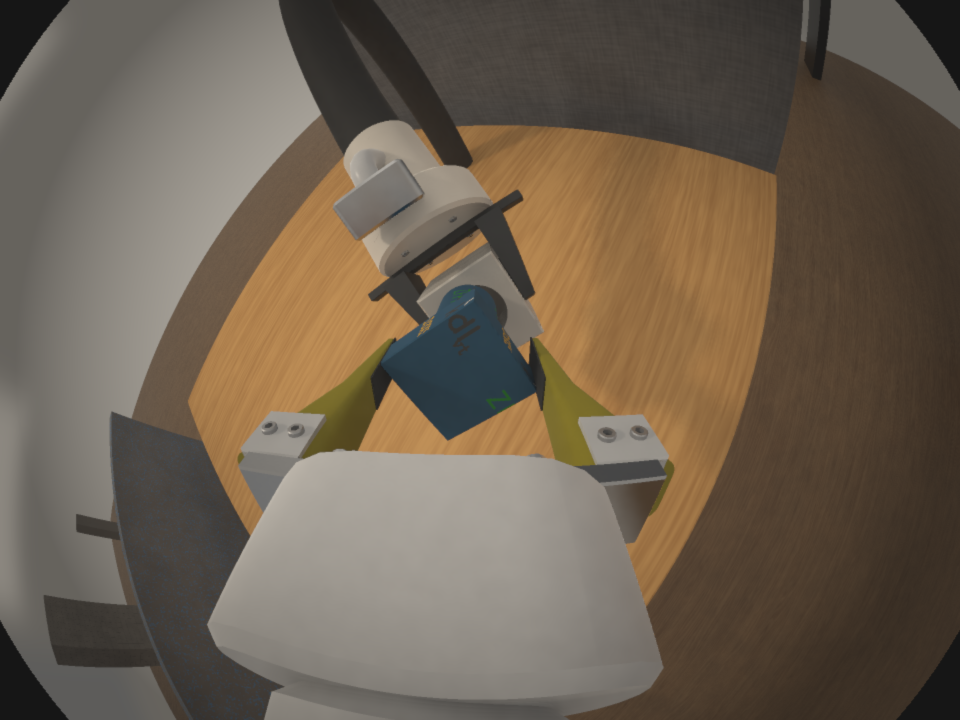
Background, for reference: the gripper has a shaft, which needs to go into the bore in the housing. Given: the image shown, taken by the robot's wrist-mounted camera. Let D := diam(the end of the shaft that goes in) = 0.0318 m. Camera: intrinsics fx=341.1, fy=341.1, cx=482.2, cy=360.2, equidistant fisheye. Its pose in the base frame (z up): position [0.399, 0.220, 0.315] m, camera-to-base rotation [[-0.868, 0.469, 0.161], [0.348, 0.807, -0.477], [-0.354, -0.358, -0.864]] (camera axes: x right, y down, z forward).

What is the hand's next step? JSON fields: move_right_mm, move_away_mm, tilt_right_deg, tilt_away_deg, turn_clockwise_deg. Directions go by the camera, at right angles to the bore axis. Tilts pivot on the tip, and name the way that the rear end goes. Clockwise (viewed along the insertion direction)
{"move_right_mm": 5.5, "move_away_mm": 1.2, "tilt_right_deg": 0, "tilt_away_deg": 0, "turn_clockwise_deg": 0}

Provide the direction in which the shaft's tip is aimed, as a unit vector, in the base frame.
[-0.06, -0.78, -0.63]

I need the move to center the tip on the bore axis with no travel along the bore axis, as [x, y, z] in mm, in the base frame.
[-3.8, 2.8, -3.1]

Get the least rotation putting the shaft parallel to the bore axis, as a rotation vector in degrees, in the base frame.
[0, 0, 0]
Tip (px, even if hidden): (467, 311)
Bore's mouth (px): (477, 314)
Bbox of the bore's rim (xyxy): [447, 285, 507, 342]
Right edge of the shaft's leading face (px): (492, 313)
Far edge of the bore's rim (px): (475, 342)
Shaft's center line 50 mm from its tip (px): (463, 346)
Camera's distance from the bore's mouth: 19.1 cm
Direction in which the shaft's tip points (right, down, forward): [0.00, -0.43, 0.90]
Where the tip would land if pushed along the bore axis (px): (467, 311)
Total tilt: 0°
